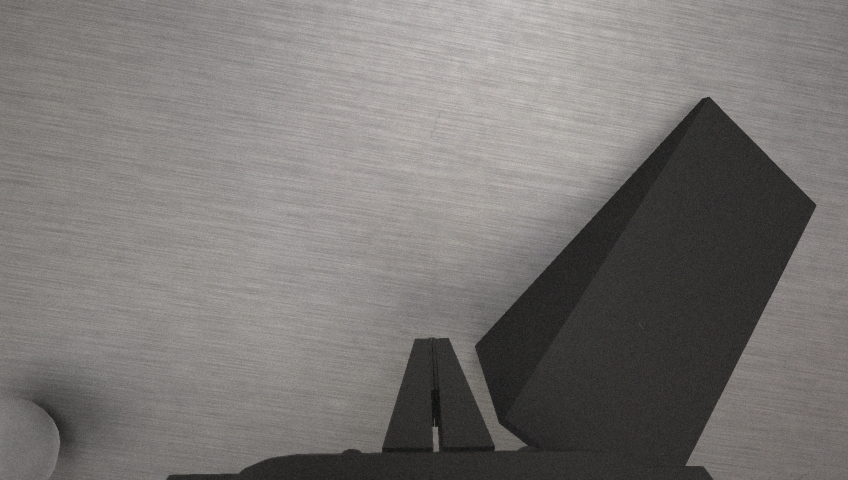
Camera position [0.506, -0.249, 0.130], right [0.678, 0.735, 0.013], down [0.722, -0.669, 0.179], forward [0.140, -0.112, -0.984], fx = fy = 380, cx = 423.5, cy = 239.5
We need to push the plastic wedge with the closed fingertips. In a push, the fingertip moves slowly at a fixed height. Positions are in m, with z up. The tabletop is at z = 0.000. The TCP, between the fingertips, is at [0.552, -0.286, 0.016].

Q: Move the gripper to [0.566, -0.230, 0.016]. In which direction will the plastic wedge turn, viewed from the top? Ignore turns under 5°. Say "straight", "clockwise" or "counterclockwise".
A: clockwise

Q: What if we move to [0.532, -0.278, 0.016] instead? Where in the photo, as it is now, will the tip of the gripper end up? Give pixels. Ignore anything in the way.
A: [410, 296]
